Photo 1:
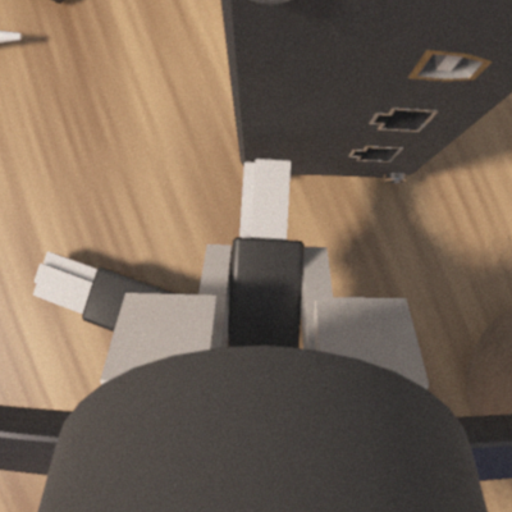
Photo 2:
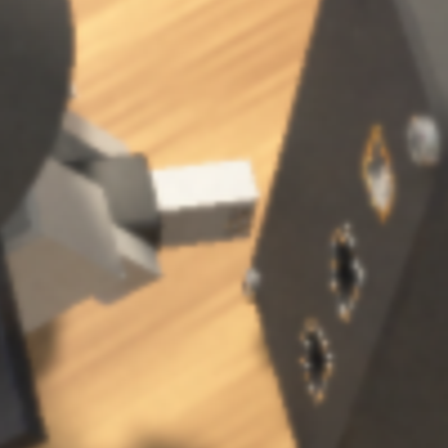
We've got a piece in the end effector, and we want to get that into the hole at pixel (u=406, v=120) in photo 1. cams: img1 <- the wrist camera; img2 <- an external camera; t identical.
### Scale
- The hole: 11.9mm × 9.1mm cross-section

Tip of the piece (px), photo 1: [272, 165]
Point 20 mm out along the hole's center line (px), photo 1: [408, 231]
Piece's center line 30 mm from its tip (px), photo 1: [264, 318]
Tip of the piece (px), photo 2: [250, 199]
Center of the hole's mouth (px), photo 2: [346, 276]
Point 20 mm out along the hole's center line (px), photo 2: [206, 297]
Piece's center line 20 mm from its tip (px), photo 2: [117, 215]
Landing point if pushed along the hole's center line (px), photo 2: [287, 194]
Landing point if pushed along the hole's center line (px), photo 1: [273, 137]

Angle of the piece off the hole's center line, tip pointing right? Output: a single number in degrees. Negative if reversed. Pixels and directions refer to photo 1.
2

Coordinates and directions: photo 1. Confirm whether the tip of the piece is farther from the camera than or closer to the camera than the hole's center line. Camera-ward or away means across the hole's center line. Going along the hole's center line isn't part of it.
Farther

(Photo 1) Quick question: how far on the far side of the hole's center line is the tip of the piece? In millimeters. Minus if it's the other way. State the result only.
12
